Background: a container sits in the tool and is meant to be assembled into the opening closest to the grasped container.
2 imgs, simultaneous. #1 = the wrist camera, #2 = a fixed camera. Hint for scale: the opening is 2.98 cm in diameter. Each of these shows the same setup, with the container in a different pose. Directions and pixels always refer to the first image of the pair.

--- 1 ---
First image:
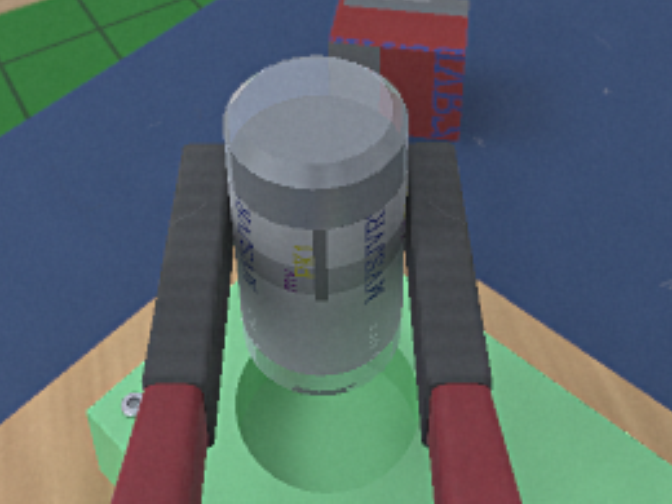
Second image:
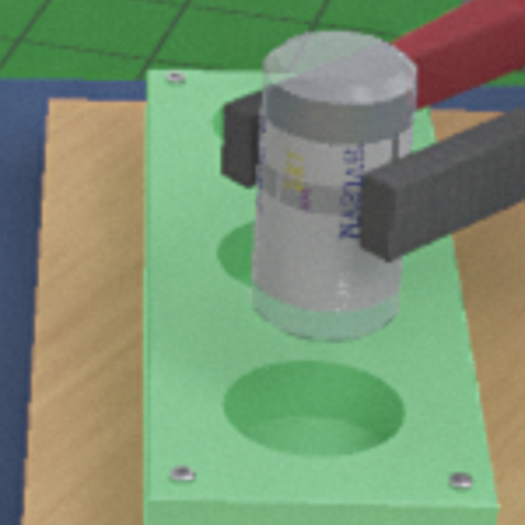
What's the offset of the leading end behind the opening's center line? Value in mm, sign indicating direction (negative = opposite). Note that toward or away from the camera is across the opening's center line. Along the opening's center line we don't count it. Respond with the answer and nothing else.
-0.4
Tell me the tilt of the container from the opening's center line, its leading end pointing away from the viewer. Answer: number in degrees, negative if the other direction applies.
0
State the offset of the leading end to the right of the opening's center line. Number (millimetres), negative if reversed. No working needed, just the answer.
-0.5
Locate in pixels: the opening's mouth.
(327, 397)

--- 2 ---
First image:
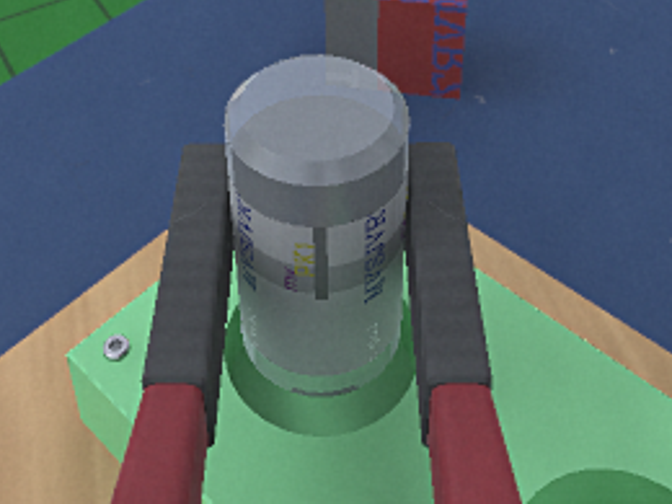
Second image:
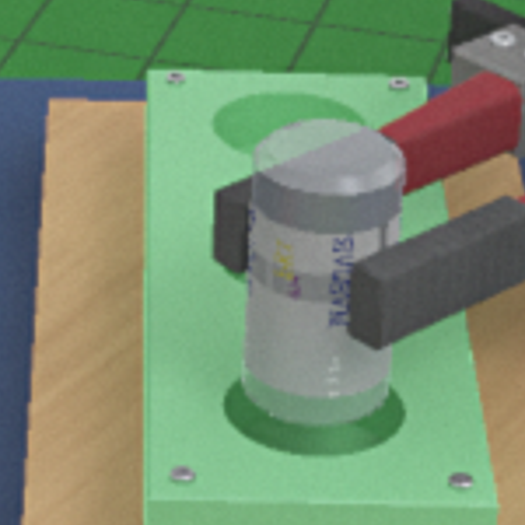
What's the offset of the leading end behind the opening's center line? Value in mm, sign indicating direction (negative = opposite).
0.0
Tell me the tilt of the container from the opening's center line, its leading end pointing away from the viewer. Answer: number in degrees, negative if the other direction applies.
0
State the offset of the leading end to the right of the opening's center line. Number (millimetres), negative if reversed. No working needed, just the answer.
0.0
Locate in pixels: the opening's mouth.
(321, 340)

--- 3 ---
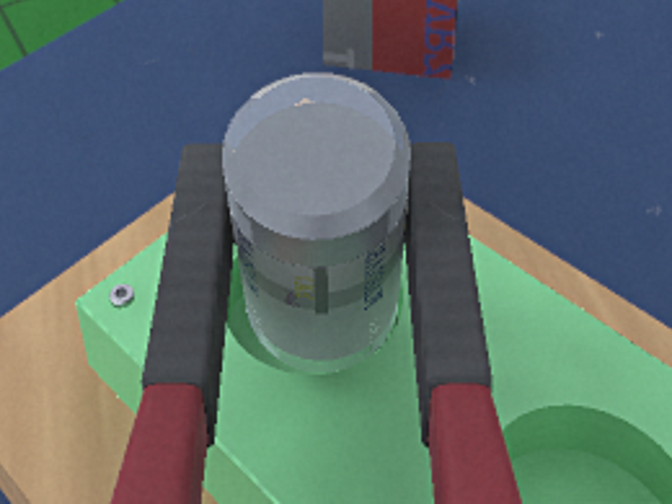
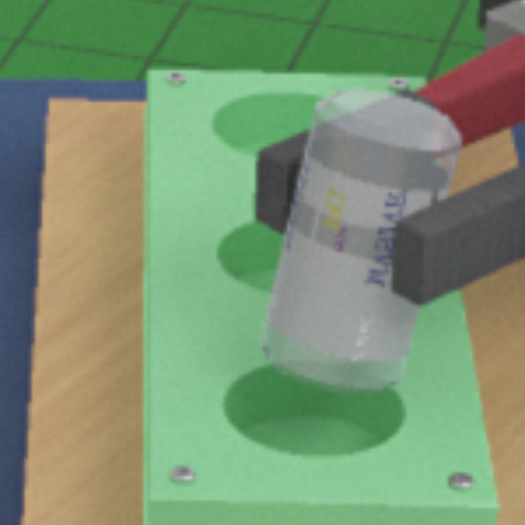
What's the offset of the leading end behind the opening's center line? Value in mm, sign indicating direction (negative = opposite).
-5.0
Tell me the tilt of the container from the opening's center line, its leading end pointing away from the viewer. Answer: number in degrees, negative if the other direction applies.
14
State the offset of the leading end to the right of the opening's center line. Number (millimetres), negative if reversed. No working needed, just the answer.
1.6
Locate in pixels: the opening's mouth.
(312, 291)
